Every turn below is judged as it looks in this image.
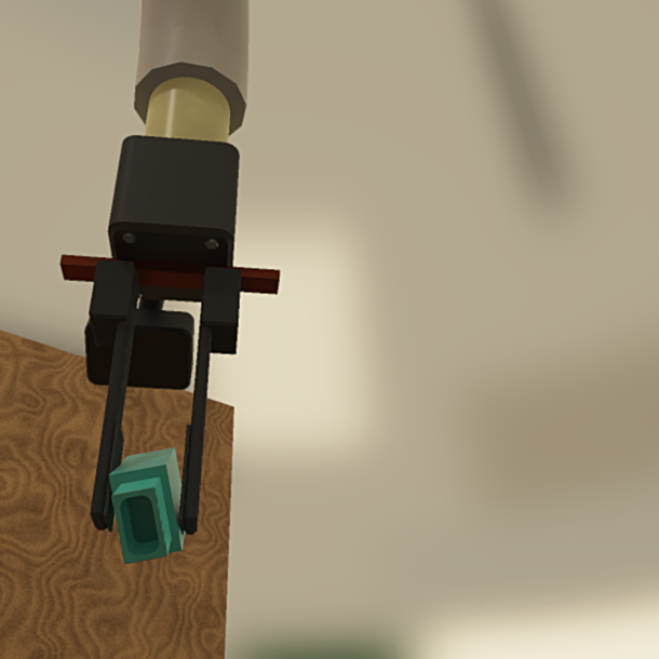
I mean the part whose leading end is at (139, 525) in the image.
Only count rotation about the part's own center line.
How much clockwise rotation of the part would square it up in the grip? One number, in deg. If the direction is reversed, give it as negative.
14
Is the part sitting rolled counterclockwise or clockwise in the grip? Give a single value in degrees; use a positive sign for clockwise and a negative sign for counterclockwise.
-14
